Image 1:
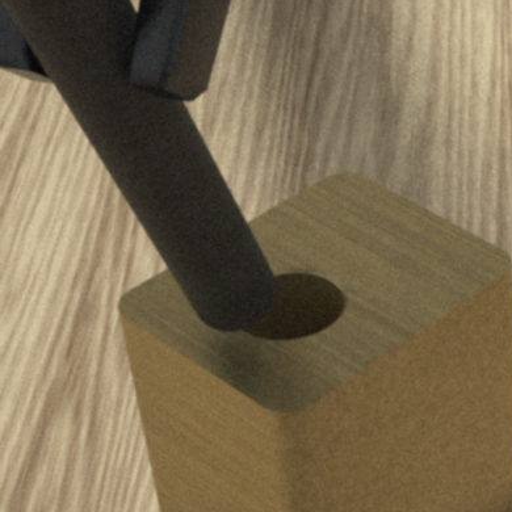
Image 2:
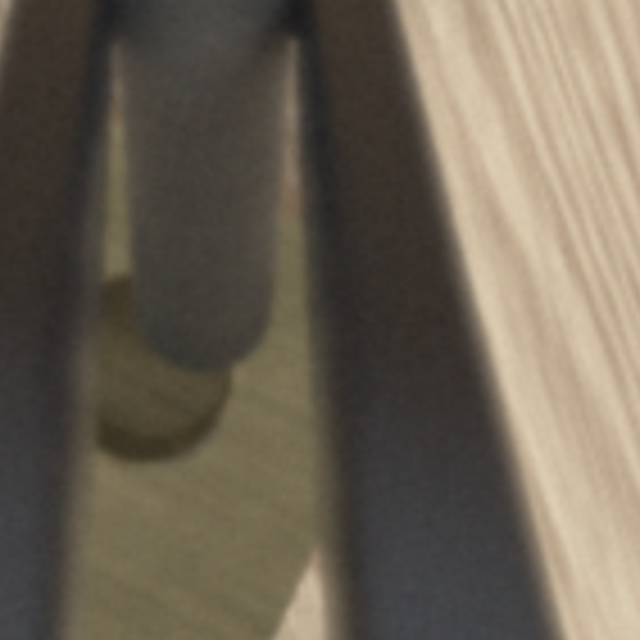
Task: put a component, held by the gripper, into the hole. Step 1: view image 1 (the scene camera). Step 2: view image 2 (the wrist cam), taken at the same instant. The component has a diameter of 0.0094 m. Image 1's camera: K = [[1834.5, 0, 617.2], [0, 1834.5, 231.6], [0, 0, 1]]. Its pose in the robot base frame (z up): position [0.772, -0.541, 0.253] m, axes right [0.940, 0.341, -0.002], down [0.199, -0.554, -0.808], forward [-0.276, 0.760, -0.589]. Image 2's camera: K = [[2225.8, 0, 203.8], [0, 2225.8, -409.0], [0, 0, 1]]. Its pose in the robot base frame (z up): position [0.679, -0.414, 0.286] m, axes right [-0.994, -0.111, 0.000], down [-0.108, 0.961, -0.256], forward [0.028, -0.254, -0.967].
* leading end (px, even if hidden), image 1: [238, 299]
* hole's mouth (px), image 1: [288, 303]
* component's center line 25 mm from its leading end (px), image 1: [169, 177]
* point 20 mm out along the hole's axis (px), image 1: [268, 155]
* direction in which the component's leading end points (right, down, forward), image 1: [0.10, 0.51, 0.85]
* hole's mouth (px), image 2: [144, 368]
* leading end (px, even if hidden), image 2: [203, 310]
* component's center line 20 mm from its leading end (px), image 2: [203, 188]
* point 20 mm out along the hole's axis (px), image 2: [135, 395]
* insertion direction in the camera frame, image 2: [0.00, 0.26, 0.97]
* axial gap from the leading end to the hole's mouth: 2.8 mm
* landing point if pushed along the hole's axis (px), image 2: [203, 308]
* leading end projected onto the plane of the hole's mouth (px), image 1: [241, 319]
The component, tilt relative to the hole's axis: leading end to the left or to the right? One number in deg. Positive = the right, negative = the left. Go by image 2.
0
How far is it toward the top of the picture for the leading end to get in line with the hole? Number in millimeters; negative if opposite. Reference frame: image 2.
-3.9
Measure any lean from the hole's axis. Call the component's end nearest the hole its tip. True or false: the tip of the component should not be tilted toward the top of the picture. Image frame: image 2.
False
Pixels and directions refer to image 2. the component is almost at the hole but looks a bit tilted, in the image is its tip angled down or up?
its tip is angled down.
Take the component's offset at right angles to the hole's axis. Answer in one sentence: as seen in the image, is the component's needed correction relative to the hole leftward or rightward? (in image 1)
Its needed correction is rightward.
